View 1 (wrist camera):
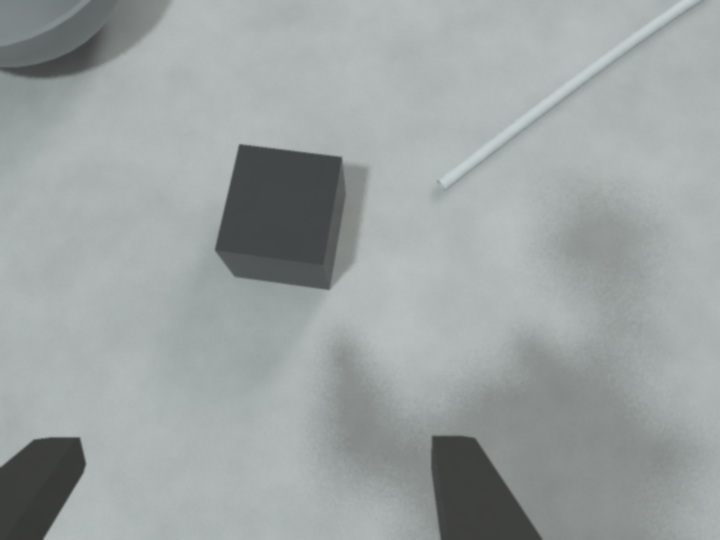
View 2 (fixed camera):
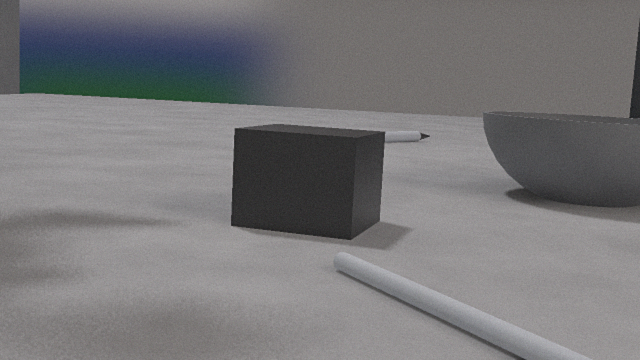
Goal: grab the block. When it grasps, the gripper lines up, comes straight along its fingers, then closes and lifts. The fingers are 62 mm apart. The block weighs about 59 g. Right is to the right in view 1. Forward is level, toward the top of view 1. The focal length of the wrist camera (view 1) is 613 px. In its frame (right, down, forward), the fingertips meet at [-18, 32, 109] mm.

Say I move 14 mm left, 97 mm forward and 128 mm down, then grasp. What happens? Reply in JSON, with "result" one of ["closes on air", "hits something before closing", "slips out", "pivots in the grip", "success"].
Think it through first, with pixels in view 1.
Open fingertips: [215, 216] and [361, 214]
Their height above the table: 10 mm
Way in: clear.
The fingers overlap it by 36 mm from their tips.
Width at the pads: 44 mm
Once gripped, the pads press on it head-on.
Weight: about 59 g
Center of mass: [286, 219]
The pads can hold that.
Answer: {"result": "success"}

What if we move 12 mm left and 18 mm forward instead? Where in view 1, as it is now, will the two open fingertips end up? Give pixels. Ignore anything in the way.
[30, 349] and [361, 347]

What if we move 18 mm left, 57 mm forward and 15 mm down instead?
[68, 194] and [337, 191]

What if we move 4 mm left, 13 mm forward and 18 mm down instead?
[110, 389] and [402, 387]
